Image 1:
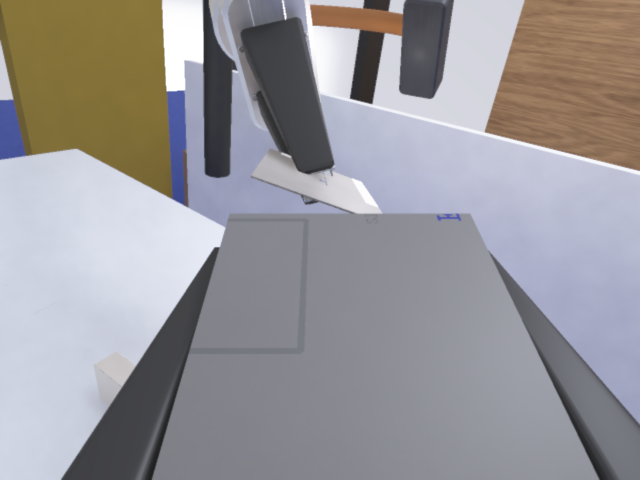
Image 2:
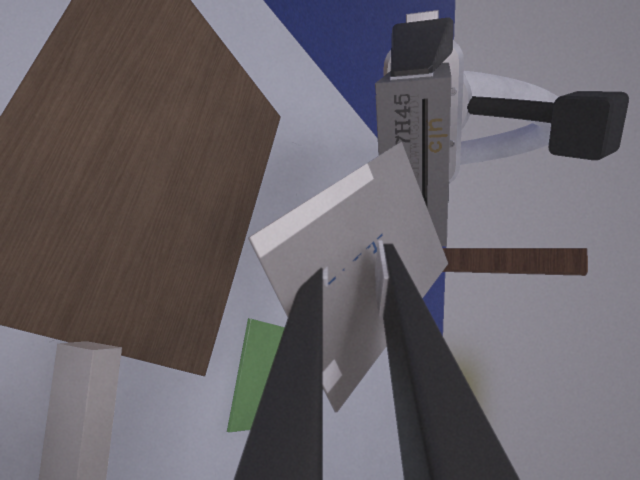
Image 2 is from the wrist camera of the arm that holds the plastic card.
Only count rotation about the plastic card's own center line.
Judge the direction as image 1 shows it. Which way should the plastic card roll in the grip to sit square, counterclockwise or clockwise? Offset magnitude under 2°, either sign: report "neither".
counterclockwise
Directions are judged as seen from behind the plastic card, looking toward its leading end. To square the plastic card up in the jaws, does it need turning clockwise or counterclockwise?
clockwise
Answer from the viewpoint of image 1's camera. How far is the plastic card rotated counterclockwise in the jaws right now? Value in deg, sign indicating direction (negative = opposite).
-29
